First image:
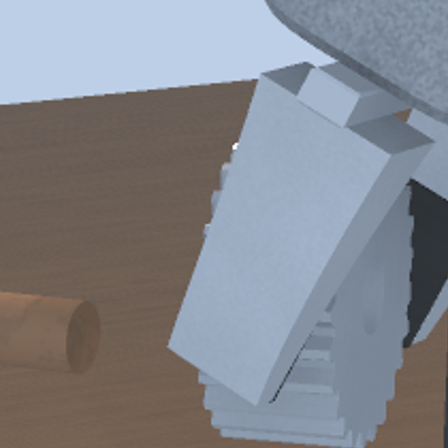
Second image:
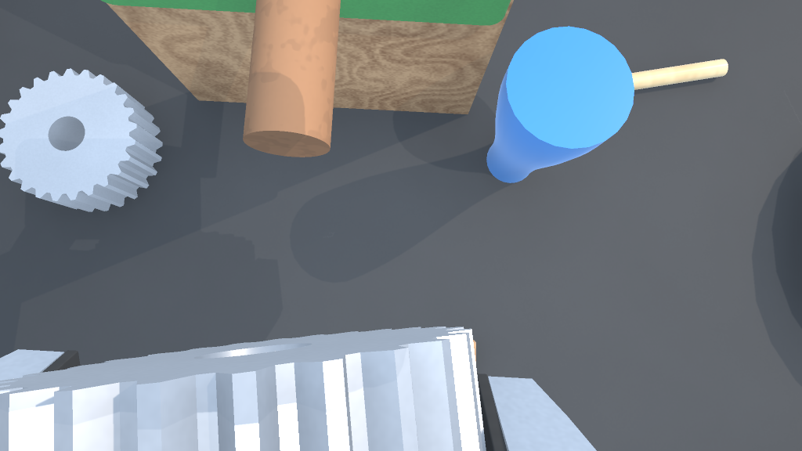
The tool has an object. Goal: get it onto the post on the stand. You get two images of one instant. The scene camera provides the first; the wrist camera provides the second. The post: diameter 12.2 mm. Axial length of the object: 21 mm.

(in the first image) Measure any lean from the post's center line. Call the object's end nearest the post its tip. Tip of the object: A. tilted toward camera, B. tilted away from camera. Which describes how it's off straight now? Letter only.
A

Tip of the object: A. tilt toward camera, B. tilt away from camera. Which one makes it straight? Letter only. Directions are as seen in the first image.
B

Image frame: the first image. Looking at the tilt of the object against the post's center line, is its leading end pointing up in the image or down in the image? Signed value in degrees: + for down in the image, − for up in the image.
2

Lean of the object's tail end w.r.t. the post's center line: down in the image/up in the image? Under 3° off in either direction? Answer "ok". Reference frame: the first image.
ok

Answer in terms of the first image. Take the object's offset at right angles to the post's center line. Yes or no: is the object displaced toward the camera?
Yes

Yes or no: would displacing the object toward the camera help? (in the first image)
No
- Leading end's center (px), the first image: (242, 285)
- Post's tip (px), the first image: (83, 337)
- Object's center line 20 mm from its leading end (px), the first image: (365, 294)
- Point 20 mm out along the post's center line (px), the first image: (194, 350)
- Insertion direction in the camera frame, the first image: [-0.80, -0.13, 0.59]
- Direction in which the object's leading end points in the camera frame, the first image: [-0.88, -0.10, 0.47]
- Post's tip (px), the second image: (287, 145)
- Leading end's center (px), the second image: (254, 350)
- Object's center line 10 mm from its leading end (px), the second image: (259, 442)
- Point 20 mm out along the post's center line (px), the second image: (275, 285)
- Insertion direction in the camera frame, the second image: [0.05, -0.99, 0.16]
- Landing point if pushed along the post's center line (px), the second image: (275, 117)
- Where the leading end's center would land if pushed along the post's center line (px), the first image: (86, 270)
